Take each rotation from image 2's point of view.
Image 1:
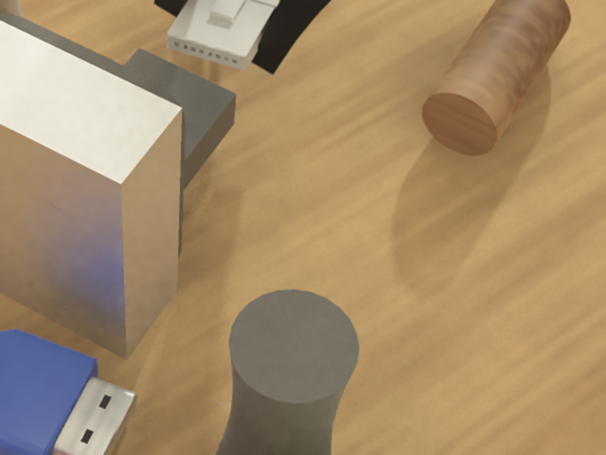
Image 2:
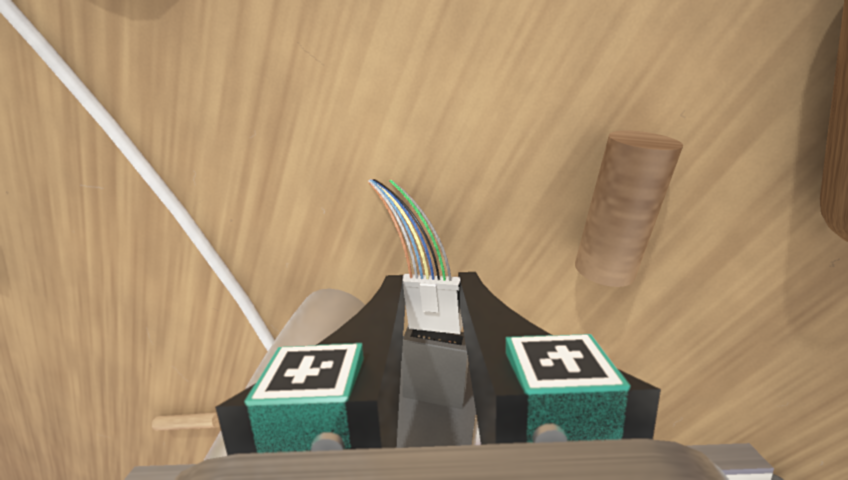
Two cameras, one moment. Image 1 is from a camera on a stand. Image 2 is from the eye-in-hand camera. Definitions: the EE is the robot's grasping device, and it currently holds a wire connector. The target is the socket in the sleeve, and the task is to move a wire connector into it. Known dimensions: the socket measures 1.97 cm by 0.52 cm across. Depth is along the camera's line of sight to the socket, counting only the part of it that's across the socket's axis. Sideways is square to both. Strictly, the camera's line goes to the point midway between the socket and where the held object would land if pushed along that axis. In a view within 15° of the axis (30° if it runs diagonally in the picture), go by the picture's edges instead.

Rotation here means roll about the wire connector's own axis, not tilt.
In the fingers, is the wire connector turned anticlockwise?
no
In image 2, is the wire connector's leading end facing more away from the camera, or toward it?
away
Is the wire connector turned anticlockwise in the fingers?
no
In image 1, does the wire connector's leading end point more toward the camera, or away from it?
toward
